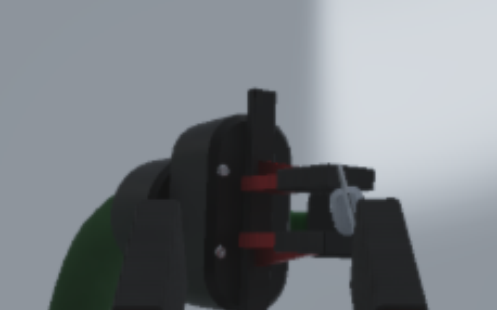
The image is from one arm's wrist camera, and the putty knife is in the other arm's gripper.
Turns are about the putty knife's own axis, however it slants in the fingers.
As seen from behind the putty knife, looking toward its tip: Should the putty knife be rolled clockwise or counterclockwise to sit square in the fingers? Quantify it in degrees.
Counterclockwise, 17°
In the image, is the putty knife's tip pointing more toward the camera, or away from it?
Toward
